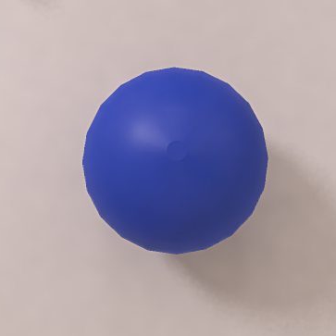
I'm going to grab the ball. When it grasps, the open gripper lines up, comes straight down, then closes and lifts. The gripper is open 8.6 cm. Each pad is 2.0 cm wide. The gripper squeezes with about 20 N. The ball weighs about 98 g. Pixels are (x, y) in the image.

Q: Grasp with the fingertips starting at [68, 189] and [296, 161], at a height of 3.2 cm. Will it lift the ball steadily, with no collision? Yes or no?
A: Yes
